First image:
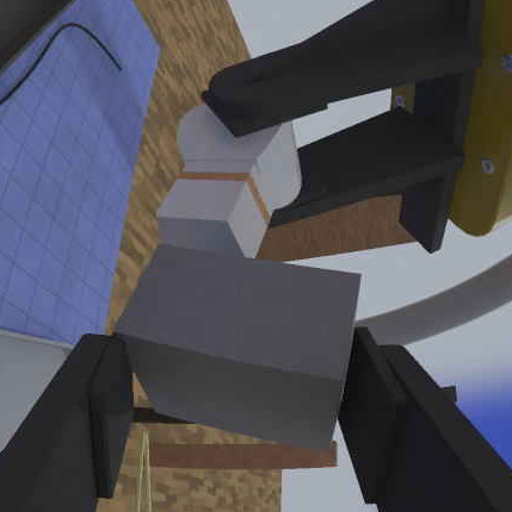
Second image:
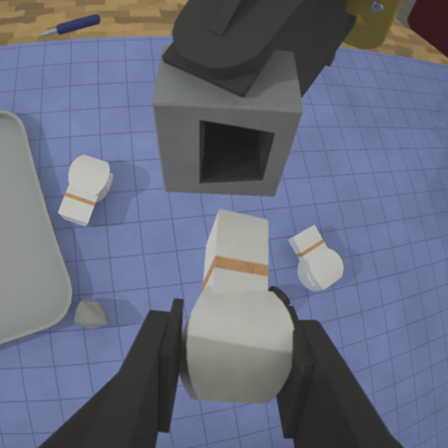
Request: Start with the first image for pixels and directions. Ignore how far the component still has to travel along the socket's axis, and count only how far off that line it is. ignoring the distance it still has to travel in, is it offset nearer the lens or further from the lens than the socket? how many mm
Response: further from the lens, 3.8 mm
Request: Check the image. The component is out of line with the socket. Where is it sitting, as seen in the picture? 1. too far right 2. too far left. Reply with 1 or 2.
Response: 2
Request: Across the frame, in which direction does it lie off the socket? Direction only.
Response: left
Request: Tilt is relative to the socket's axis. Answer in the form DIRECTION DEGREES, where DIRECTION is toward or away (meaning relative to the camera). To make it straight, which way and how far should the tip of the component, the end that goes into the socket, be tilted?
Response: away 2
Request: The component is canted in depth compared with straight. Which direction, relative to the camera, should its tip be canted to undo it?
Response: Away from the camera
